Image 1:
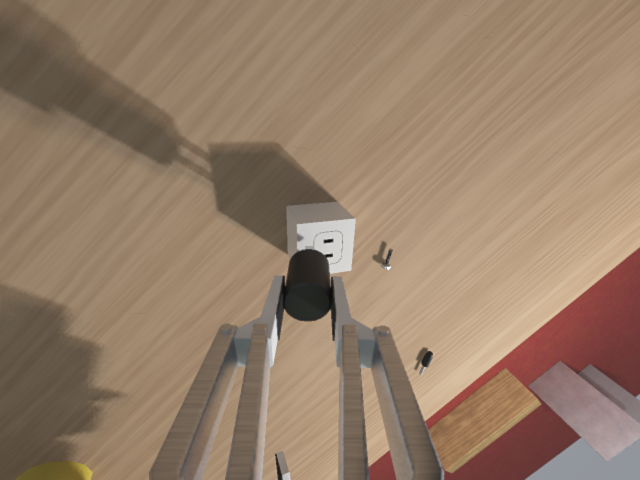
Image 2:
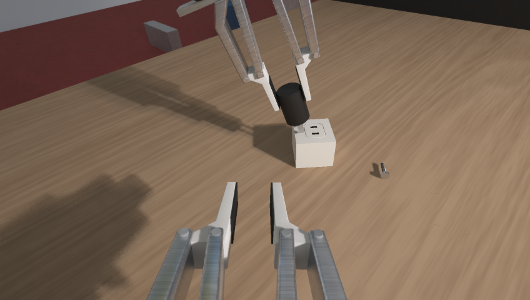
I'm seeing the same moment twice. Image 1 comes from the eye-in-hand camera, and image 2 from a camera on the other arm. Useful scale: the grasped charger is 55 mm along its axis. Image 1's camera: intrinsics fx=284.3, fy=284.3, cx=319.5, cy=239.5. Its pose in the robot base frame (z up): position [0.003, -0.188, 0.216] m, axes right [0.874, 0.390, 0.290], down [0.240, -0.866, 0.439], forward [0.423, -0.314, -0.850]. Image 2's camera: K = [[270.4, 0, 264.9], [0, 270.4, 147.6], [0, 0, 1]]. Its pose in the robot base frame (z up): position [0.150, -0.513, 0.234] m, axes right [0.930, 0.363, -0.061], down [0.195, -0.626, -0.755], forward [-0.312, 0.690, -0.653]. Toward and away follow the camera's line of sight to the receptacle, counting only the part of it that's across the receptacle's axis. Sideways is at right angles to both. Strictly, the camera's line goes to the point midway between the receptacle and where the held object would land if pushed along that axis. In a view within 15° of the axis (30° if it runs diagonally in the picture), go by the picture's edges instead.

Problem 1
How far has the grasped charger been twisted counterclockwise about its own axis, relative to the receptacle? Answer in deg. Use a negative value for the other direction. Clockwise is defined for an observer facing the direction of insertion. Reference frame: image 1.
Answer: 0.0
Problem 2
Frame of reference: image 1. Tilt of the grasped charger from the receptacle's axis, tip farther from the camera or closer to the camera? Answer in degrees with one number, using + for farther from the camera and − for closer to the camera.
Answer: 7.8
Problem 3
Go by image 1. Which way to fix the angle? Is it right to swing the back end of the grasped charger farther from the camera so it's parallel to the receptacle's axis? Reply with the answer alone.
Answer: Yes
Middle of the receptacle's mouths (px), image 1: (328, 248)
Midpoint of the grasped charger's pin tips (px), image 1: (309, 254)
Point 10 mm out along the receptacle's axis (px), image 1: (332, 254)
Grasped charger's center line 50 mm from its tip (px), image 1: (307, 297)
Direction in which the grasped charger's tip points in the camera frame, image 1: [-0.01, -0.46, 0.89]
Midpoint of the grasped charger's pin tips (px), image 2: (301, 129)
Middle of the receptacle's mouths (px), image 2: (314, 130)
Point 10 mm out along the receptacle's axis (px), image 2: (315, 123)
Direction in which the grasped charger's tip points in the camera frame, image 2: [0.34, 0.70, 0.62]
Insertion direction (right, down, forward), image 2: [0.06, 0.75, 0.65]
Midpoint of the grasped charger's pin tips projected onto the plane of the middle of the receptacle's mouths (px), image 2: (301, 131)
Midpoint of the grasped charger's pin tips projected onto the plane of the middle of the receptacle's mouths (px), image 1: (308, 252)
